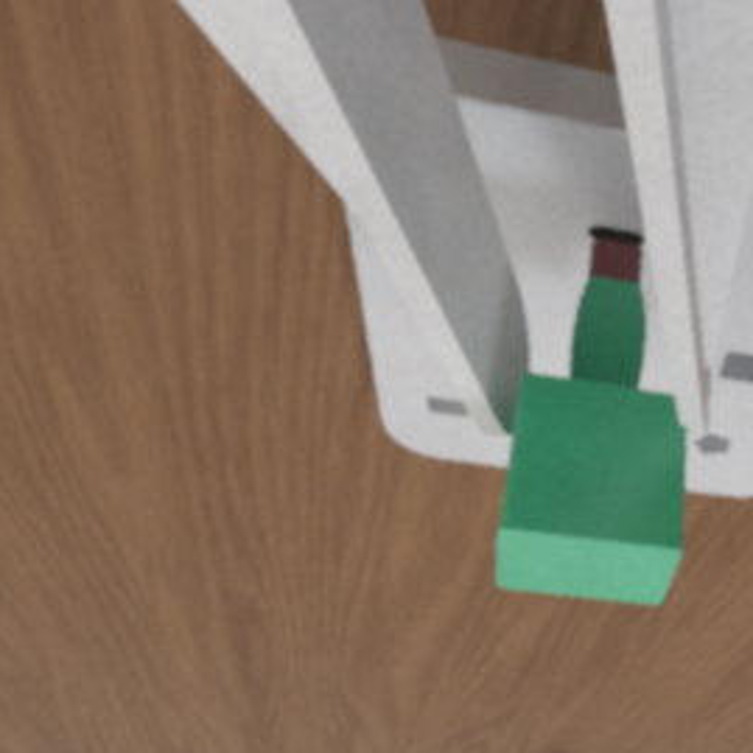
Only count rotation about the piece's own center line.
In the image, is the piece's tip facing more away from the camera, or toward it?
away
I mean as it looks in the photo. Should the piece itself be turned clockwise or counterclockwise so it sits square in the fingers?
counterclockwise
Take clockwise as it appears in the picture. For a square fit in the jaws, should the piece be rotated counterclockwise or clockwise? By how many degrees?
16° counterclockwise
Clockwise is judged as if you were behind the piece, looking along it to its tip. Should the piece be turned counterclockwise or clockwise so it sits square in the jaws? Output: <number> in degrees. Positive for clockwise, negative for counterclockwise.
-16
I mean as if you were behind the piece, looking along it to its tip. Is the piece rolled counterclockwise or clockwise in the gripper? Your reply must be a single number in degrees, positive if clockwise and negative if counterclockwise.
16
